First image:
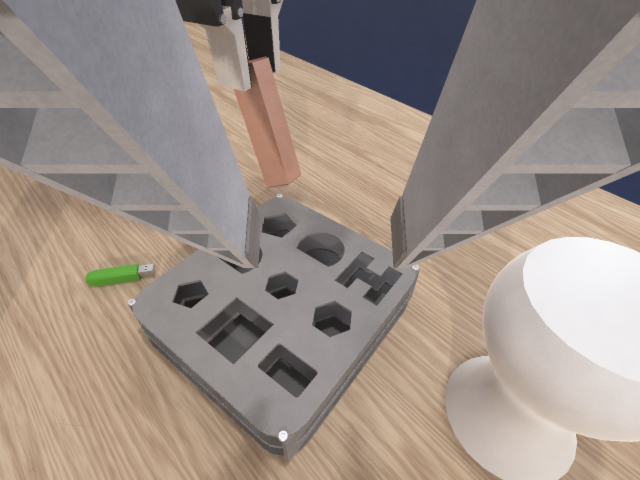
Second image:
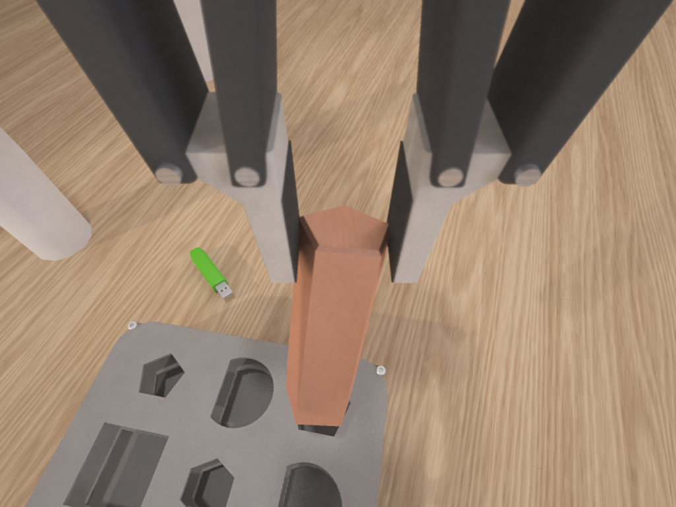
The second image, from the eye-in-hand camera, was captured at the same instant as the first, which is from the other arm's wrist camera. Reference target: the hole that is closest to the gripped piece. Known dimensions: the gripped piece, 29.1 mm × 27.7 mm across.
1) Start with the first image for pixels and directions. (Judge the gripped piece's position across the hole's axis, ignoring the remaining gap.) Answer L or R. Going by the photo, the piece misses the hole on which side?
R
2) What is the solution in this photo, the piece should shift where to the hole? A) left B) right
A
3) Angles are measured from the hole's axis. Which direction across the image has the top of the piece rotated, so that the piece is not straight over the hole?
Left
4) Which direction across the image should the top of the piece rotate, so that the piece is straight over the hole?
Right
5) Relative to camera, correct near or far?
Far
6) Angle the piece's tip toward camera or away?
away
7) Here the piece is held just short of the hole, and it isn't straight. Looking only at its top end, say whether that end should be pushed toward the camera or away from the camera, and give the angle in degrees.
Toward the camera, 18.0°
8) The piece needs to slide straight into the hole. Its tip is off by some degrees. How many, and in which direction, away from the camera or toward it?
18.0 degrees, toward the camera.
